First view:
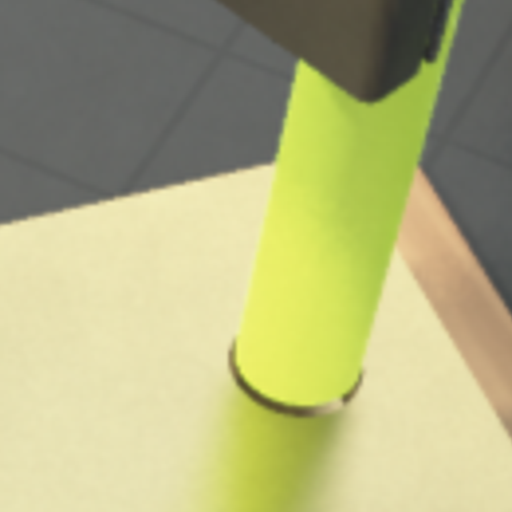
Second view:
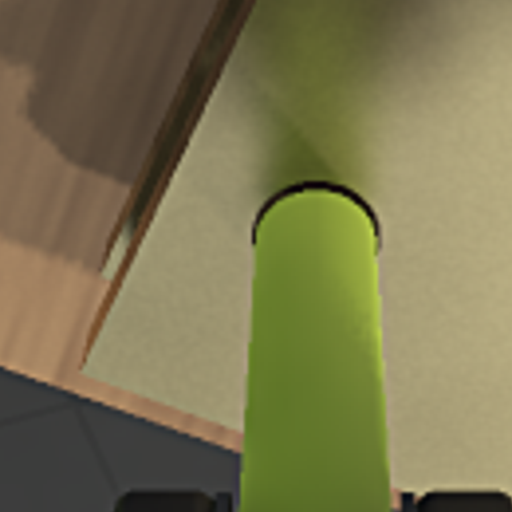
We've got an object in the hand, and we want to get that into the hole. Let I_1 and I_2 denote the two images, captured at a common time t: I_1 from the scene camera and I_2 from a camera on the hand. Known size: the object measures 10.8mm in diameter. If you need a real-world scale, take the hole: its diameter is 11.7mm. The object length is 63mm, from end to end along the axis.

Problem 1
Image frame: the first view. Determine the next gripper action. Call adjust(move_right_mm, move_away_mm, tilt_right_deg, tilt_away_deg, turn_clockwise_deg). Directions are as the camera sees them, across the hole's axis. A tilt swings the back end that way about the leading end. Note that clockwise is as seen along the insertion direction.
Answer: adjust(0.0, -0.1, 0, 0, 0)
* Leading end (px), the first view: (298, 356)
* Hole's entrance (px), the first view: (295, 364)
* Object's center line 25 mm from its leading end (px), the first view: (348, 154)
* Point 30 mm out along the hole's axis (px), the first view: (356, 119)
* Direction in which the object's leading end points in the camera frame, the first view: [-0.02, 0.61, 0.79]
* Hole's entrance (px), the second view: (316, 237)
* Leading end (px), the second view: (315, 243)
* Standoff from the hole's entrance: 1.0 mm
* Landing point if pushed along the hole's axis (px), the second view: (315, 237)
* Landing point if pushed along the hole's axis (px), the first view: (296, 364)

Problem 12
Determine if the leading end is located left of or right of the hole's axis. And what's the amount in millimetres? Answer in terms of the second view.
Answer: Left, 0.1 mm
